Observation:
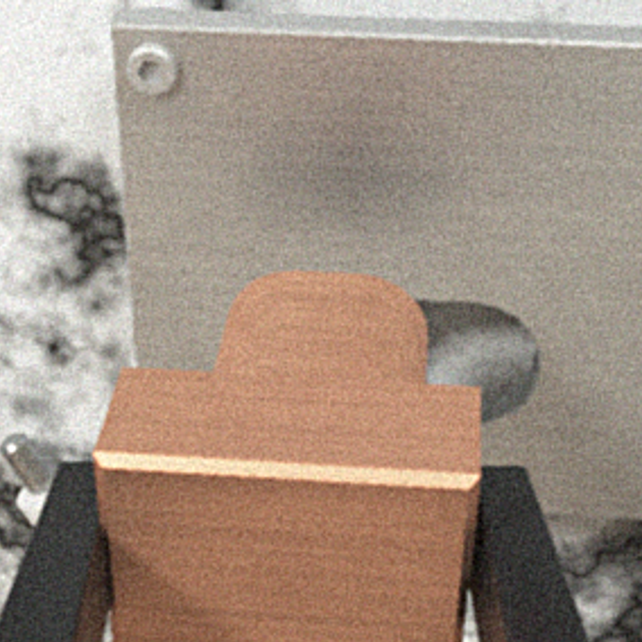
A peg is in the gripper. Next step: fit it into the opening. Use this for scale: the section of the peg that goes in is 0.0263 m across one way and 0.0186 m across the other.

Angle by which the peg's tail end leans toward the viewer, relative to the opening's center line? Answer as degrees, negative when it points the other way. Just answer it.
0
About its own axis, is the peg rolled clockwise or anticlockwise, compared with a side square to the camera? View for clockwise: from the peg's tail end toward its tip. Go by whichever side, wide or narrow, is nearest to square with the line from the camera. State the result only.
anticlockwise
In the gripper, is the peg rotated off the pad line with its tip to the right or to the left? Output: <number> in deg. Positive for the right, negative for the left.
5
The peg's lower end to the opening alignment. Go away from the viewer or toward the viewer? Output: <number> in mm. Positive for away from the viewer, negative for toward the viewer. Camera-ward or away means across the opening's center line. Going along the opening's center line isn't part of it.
19
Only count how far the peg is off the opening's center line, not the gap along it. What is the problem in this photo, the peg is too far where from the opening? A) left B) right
A
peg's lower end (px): [326, 335]
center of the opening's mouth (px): [441, 365]
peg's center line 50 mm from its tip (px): [288, 586]
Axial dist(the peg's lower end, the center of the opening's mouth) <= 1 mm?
no
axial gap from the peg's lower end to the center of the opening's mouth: 25 mm
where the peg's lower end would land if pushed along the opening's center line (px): [339, 245]
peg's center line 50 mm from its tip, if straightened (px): [289, 585]
